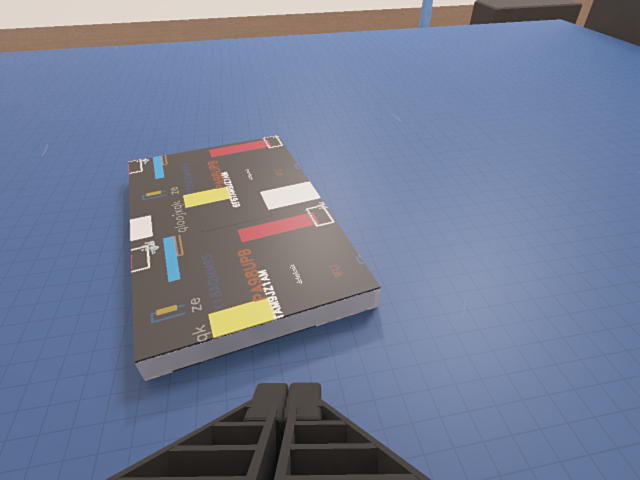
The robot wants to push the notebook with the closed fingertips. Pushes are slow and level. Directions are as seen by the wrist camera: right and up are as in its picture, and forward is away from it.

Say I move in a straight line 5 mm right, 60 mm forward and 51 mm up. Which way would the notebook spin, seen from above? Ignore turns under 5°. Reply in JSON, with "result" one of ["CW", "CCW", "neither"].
{"result": "CCW"}

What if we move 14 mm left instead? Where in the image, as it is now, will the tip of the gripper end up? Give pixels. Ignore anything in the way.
[243, 411]
